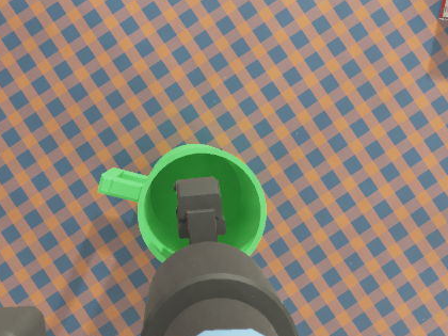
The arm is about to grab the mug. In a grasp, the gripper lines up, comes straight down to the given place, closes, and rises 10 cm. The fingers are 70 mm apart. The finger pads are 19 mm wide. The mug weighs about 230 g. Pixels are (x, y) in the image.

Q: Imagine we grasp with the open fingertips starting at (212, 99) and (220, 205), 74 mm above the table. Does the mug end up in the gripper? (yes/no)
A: yes
